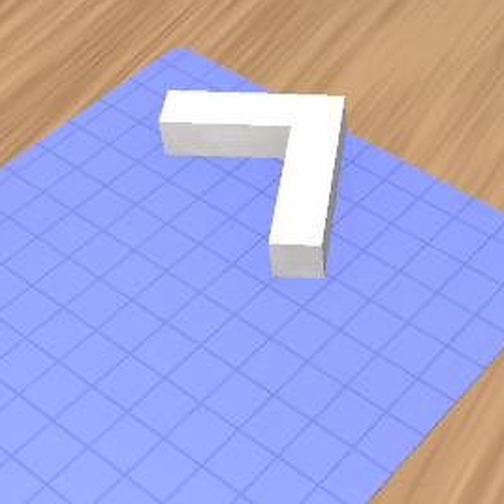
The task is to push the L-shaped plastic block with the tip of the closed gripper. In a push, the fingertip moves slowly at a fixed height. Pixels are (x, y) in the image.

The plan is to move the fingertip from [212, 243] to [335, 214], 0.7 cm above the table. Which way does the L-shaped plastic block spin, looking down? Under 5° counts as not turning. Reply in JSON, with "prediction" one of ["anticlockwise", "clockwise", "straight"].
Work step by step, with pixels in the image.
In the image, it goes mostly right.
The center of mass is at [278, 158]. Projected to the push's height, it's at [279, 163].
The push's line passes below the center of mass.
Pushing right, below the center of mass, turns it counterclockwise.
Answer: {"prediction": "anticlockwise"}
